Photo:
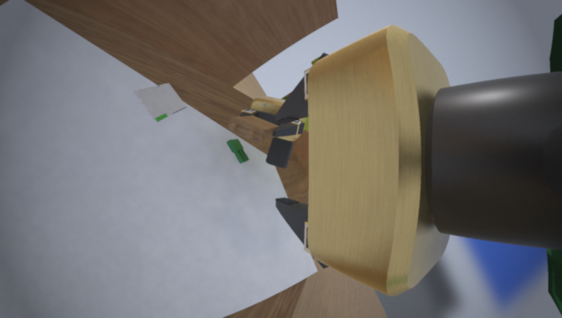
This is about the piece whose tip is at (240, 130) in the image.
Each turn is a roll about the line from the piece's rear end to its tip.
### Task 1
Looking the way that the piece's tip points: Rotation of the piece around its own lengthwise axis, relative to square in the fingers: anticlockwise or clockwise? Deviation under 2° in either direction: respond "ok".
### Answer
Anticlockwise
